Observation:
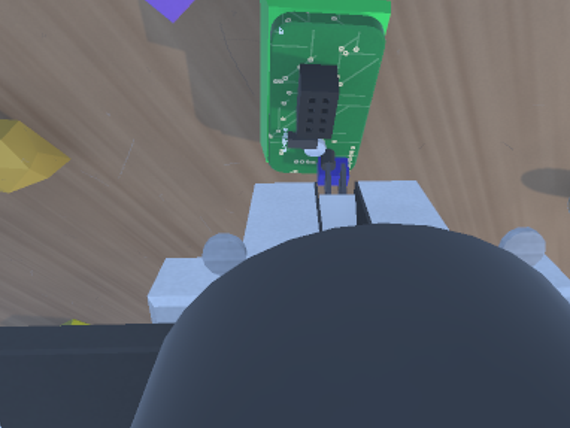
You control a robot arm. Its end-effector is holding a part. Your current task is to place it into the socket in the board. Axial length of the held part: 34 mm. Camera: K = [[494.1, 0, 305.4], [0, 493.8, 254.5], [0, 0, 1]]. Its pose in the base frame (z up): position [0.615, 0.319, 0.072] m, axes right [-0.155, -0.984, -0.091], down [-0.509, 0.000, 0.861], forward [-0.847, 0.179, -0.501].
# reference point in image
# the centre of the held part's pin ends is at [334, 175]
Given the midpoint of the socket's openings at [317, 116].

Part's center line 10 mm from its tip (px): [335, 212]
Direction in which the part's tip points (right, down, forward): [0.00, -0.93, 0.37]
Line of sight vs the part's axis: 59°
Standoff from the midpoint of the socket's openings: 20.0 mm
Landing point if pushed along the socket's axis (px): [330, 115]
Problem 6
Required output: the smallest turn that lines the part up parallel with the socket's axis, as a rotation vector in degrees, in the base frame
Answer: [3, 8, 1]
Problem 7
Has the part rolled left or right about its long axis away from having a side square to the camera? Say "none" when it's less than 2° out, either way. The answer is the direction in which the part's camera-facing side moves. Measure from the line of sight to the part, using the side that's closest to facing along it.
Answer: Right
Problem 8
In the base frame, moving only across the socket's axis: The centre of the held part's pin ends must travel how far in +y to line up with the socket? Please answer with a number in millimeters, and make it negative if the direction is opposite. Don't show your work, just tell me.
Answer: +3.5
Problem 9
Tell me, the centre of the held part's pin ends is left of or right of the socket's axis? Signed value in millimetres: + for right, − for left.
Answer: +3.5
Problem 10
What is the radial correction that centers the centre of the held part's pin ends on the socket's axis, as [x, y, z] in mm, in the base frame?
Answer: [0.4, 3.5, 0.4]
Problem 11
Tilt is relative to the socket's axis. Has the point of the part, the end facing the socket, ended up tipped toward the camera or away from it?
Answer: Toward the camera
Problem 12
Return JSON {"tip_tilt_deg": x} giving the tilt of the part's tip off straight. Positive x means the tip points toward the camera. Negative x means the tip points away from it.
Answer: {"tip_tilt_deg": 8}
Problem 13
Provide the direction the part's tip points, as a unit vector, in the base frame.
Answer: [0.16, 0.07, -0.98]
